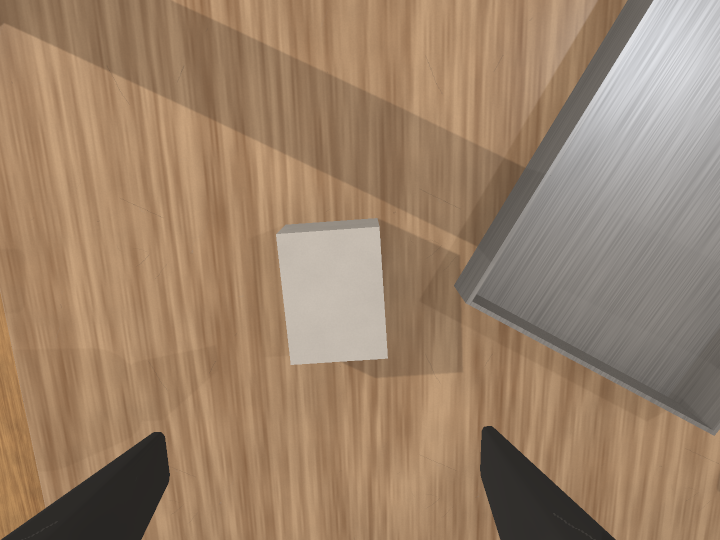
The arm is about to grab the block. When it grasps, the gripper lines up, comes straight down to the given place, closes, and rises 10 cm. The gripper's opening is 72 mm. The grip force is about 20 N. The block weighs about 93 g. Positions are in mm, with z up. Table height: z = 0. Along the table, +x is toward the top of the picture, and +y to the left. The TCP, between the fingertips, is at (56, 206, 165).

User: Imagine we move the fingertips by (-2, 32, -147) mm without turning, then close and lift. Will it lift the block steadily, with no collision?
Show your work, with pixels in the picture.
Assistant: Open fingertips: (214, 288) and (353, 285)
Their height above the table: 18 mm
Way in: a finger hits the block at (353, 302).
Answer: No
